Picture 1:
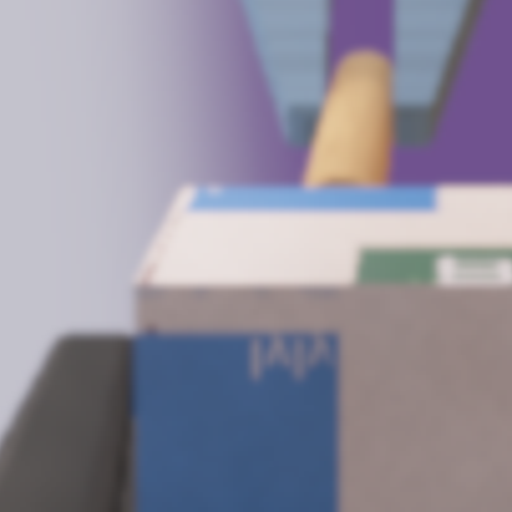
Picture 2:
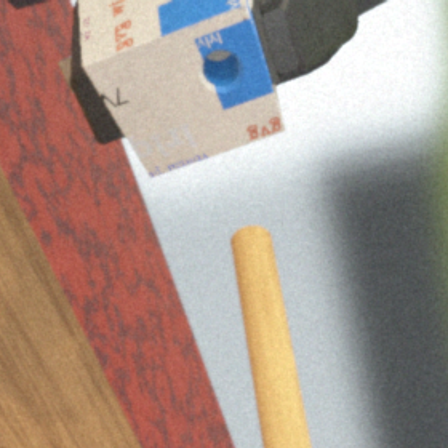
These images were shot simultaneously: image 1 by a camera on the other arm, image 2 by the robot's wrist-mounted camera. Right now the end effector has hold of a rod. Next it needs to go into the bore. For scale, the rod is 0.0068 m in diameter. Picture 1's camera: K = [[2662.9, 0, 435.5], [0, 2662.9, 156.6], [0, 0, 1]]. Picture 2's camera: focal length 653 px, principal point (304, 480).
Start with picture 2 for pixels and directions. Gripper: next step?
It's lined up and straight, so push it straight in.
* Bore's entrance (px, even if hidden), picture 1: (316, 342)
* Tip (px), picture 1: (340, 220)
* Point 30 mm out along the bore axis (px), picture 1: (334, 246)
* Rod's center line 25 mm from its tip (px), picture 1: (350, 165)
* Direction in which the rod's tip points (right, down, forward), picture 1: [0.00, 0.16, -0.99]
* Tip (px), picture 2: (251, 240)
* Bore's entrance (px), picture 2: (221, 71)
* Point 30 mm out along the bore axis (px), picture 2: (242, 191)
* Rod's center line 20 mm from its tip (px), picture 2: (269, 342)
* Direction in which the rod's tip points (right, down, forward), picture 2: [-0.17, -0.91, 0.38]
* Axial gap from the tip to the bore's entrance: 41 mm
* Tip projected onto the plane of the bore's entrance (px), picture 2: (221, 72)
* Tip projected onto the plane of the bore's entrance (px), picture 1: (316, 343)

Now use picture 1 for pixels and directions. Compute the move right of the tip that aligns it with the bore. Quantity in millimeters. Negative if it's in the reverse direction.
0
